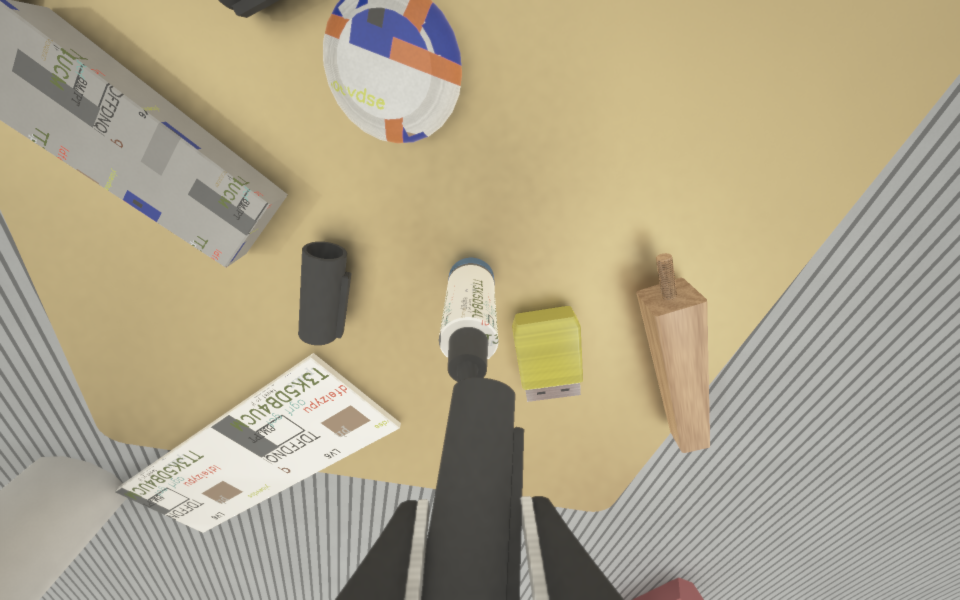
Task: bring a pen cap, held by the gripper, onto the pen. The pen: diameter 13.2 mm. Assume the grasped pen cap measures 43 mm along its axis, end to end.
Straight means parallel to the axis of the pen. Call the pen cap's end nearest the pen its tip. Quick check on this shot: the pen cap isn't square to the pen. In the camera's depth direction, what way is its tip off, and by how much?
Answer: Toward the camera, 19.3°

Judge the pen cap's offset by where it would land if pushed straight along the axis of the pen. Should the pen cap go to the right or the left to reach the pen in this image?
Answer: The left

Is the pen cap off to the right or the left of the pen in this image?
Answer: The right

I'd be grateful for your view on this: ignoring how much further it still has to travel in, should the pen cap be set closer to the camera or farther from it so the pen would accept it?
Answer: farther

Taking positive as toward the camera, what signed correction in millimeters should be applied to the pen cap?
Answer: -3 mm

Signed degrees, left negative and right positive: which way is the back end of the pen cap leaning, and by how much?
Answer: -6.0°

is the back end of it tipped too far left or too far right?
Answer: left
